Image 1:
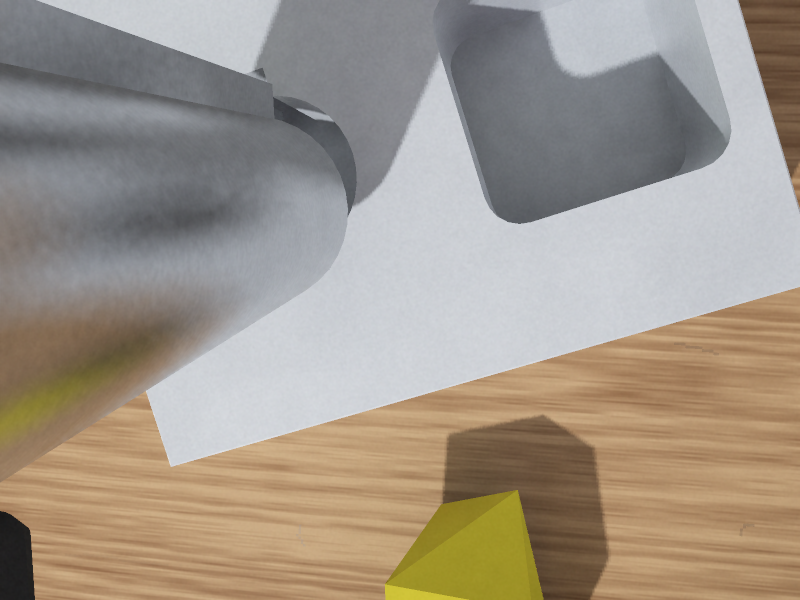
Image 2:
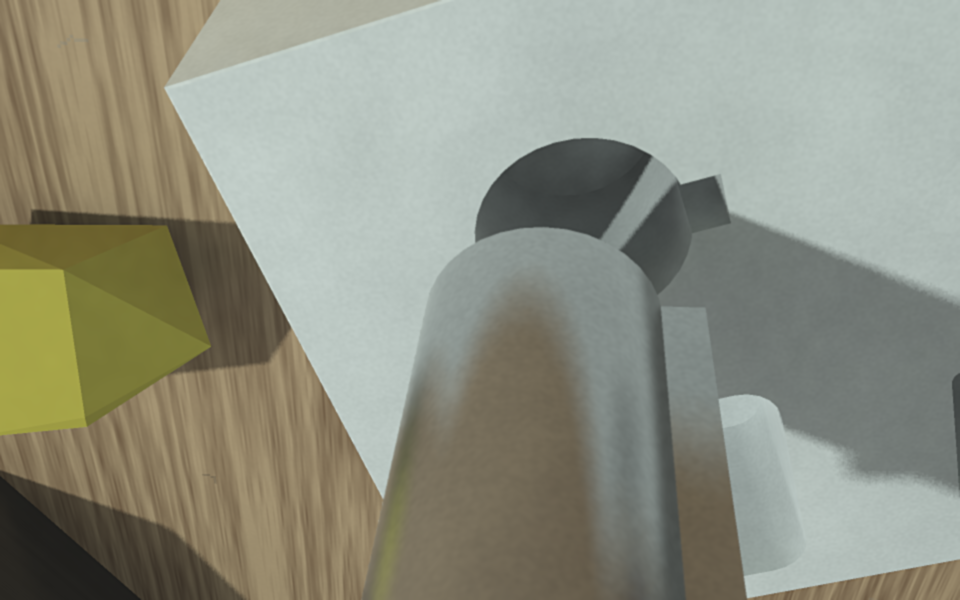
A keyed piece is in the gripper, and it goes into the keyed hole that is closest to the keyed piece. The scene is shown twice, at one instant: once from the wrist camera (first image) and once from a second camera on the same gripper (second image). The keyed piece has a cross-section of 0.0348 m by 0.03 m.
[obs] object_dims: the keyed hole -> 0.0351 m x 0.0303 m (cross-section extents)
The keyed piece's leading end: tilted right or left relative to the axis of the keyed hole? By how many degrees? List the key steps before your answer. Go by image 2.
Leading end at (542, 327)
30 mm back along its center line: (530, 508)
If it were straight, that would be at (553, 504)
The difference has a component of 23.2 px left
At about 9.77 px/mm, that's 23.2 / 9.77 = 2.4 mm
Its back end leans asin(2.4 / 30) = 5° that way, so its leading end points right
Answer: right, 5°
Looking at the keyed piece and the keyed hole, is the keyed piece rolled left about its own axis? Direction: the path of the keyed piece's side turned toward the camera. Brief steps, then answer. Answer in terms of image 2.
Across its leading end, its midline runs from (406, 323) to (682, 332)
Matched to the keyed hole, that would run from (414, 352) to (680, 301)
So it's rolled about 16° right
Answer: no
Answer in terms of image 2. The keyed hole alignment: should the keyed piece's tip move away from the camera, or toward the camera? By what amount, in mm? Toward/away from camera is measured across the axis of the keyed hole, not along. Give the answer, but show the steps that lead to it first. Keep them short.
Image 2: leading end at (542, 327), keyed hole at (583, 236)
Image 1: leading end at (256, 211), keyed hole at (275, 179)
Let g be the gap along the axis, d the offset away from image 2's camera, and s the offset to the right in image 2
s ≈ -6.4 mm
In image 2 it looks 10.8 mm out along the axis: 0.53 g + 0.84 d + 0.04 s = 10.8
In image 1 it looks 2.1 mm out along the axis: 0.3 g - 0.9 d + 0.31 s = 2.1
Solving: g = 18.4 mm, d = 1.6 mm
Answer: toward, 1.6 mm
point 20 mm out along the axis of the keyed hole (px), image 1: (238, 172)
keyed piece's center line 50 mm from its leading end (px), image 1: (109, 238)
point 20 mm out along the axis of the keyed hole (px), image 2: (594, 322)
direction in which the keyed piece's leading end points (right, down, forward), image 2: [0.09, -0.59, 0.80]
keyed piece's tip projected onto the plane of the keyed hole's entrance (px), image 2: (538, 249)
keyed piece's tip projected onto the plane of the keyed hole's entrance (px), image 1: (288, 213)
